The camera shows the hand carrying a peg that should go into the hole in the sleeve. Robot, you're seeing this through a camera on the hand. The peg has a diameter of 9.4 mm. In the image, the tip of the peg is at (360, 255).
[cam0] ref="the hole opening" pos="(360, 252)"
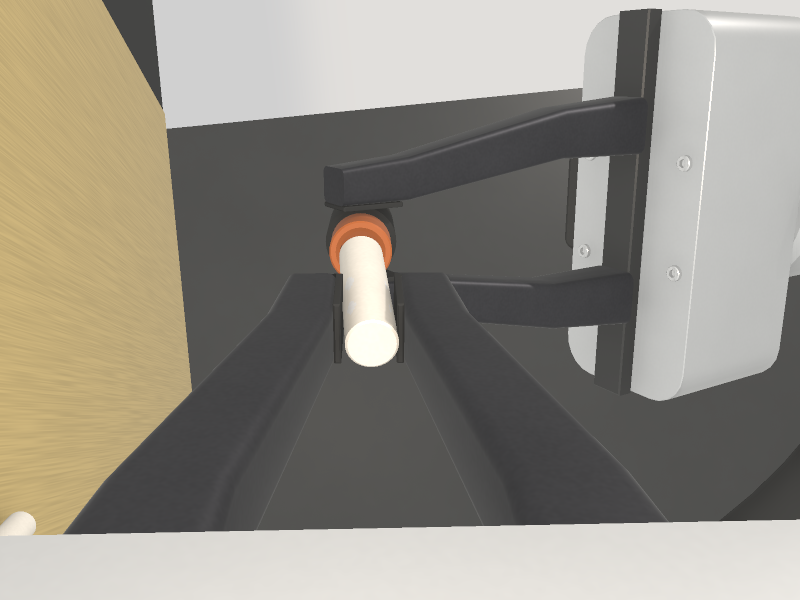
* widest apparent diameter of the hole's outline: 41 px
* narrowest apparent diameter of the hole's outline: 40 px
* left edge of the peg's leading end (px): (341, 256)
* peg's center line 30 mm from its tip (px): (368, 319)
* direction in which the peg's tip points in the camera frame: [-0.09, -0.44, 0.90]
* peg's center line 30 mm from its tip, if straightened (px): (359, 290)
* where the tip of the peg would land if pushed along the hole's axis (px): (361, 234)
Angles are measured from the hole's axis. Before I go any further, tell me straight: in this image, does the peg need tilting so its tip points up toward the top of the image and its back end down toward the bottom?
No
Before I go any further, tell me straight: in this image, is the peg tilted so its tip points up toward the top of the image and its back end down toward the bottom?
Yes
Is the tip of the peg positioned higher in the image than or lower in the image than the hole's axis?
higher
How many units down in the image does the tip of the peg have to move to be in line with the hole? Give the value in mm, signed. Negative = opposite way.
4.4
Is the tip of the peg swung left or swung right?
It's swung left.
